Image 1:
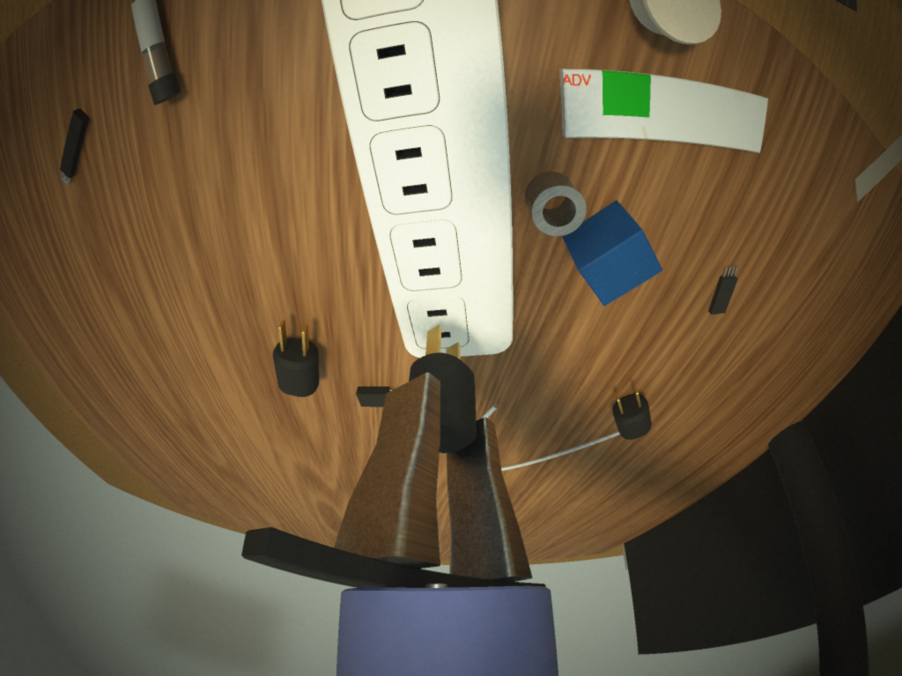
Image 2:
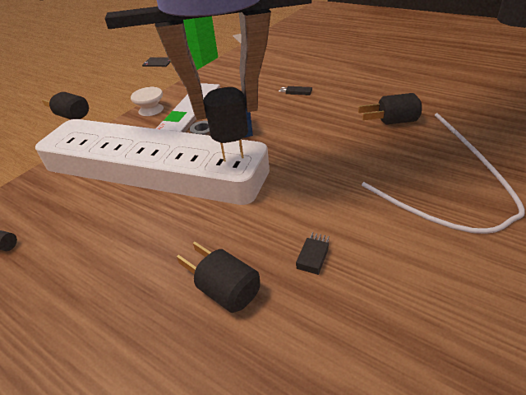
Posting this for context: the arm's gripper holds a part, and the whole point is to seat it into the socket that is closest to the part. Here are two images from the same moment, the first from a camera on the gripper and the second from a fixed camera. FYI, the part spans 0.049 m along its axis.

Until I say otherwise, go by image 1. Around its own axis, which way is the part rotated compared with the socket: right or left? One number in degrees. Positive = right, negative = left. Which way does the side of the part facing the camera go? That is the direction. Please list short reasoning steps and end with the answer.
Across its tip, its midline runs from [438, 340] to [449, 333]
Matched to the socket, that would run from [436, 337] to [451, 336]
So it's rolled about 31° left
Final answer: -31

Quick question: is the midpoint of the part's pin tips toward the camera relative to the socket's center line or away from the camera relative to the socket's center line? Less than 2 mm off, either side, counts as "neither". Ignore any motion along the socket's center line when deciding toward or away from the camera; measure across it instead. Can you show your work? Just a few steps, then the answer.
Image 1: tip at [444, 337], socket at [439, 324]
Image 2: tip at [233, 157], socket at [228, 163]
Let g be the gap along the axis, d the offset away from image 1's camera, and s the offset to the right in image 1
s ≈ 2.3 mm
In image 1 it looks 5.3 mm out along the axis: 0.68 g + 0.74 d - 0.01 s = 5.3
In image 2 it looks 3.1 mm out along the axis: 0.81 g - 0.36 d + 0.46 s = 3.1
Solving: g = 4.1 mm, d = 3.5 mm
Final answer: Away

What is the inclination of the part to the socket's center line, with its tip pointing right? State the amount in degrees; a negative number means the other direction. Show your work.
Tip at [444, 337]
30 mm back along its center line: [441, 394]
If it were straight, that would be at [441, 394]
The difference has a component of 0.1 px left
At about 2.74 px/mm, that's 0.1 / 2.74 = 0.0 mm
Its back end leans asin(0.0 / 30) = 0° that way
Final answer: 0

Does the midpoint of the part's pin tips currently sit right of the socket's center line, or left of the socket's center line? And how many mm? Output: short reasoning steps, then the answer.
Tip at [444, 337], socket at [439, 324]
Gap along the axis ≈ 4.0 mm
Pushed straight in, it lands at [444, 330]
Its miss has a component of 5.5 px right
Scale that way ≈ 2.35 px/mm
Offset = 5.5 / 2.35 = 2.3 mm
Final answer: Right, 2.3 mm
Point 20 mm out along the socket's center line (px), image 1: [437, 359]
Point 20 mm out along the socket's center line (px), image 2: [224, 139]
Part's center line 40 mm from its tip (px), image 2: [225, 106]
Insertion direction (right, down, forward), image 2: [0.08, 0.75, 0.66]
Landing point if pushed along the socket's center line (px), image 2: [234, 162]
